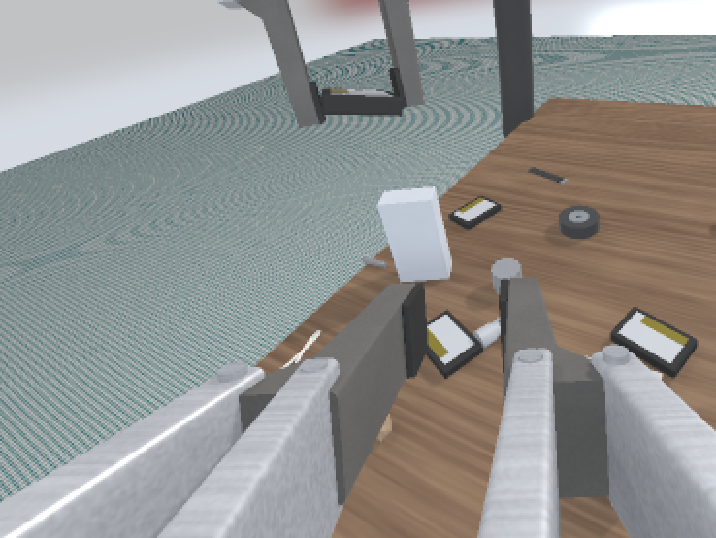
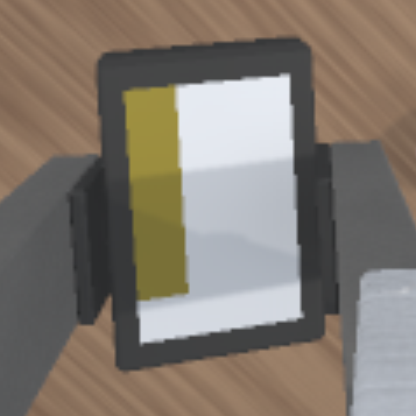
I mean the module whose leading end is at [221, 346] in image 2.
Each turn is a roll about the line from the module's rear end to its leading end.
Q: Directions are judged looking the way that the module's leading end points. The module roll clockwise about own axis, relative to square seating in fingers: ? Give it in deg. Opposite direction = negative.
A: -13
